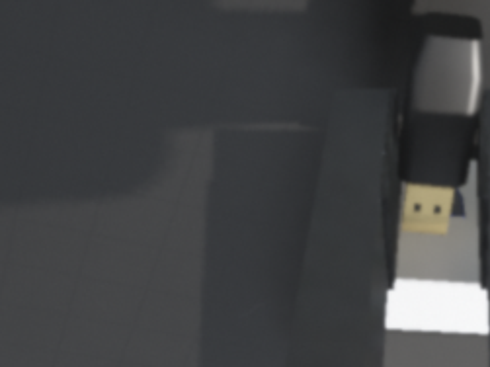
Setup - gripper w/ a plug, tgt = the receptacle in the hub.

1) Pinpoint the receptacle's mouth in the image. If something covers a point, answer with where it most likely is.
(439, 197)
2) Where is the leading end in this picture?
(423, 220)
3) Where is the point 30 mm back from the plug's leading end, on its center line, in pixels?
(445, 77)
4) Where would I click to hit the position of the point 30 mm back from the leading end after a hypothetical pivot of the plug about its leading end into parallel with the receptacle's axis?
(458, 94)
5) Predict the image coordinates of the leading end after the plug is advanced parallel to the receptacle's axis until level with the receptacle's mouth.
(421, 227)
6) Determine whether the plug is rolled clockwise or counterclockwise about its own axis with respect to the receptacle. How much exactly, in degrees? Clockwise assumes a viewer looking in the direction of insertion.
Clockwise, 5 deg
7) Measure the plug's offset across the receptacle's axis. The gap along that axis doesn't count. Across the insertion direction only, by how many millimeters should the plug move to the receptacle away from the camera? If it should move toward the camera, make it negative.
+8.5 mm
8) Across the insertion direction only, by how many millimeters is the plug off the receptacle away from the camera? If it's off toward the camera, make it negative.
-8.5 mm
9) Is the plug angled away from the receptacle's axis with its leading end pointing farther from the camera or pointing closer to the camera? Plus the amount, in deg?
Closer, 8 deg
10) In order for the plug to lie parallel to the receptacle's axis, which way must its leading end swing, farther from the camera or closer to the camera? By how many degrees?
Farther, 8 deg
